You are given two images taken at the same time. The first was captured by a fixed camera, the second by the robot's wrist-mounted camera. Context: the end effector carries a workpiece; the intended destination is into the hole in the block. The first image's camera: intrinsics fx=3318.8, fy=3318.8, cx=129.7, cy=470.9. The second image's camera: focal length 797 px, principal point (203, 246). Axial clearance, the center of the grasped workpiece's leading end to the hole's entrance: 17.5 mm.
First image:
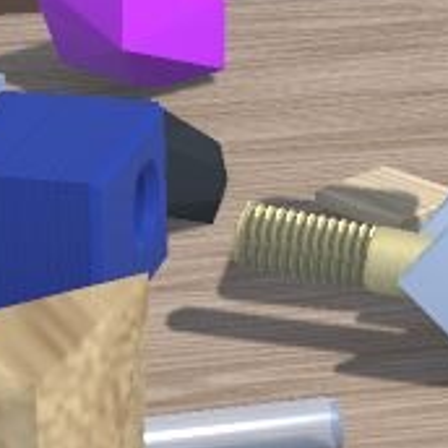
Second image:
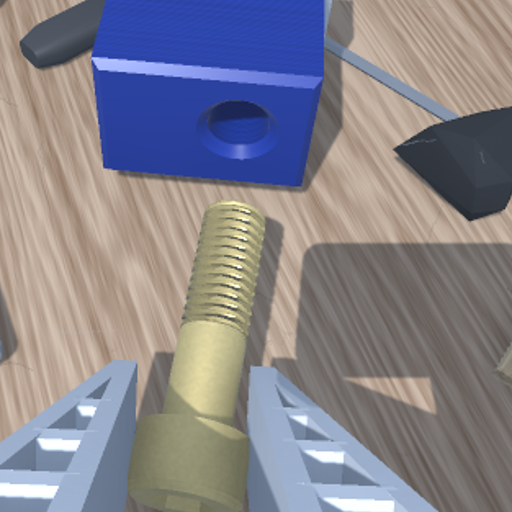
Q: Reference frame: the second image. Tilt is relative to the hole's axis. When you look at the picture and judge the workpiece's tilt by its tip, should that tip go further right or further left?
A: The tip should go further left.

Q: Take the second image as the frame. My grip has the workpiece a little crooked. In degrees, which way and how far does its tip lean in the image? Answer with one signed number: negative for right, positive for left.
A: -4.4°

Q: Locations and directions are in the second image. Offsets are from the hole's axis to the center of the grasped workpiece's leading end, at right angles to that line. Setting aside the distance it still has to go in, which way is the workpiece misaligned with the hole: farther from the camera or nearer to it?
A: Farther

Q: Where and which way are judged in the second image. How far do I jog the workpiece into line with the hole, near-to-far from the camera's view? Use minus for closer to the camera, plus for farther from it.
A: -4.5 mm

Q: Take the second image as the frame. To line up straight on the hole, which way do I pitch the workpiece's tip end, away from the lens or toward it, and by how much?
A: Away from the lens, 4.9°

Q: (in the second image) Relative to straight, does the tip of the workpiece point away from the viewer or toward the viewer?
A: toward

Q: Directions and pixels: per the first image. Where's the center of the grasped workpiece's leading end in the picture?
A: (242, 232)

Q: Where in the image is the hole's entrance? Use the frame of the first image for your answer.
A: (146, 203)

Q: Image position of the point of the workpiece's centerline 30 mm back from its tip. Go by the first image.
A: (404, 264)

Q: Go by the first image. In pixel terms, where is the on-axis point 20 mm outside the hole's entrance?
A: (254, 212)

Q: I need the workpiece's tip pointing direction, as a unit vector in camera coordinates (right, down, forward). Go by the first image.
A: [-0.93, -0.20, 0.29]

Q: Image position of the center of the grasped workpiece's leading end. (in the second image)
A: (235, 216)

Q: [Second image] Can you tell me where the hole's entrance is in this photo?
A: (237, 130)

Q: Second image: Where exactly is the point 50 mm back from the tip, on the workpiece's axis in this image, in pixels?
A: (185, 484)

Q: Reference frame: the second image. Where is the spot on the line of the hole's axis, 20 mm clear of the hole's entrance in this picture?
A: (230, 211)

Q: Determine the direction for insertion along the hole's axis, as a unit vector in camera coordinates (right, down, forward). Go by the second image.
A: [0.10, -0.81, 0.58]

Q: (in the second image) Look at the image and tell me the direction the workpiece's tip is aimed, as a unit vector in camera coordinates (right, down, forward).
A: [0.17, -0.85, 0.50]

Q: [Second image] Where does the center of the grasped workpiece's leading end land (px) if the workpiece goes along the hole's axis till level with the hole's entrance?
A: (241, 147)

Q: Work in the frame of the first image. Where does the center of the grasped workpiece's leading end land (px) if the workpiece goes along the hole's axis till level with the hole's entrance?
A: (148, 225)
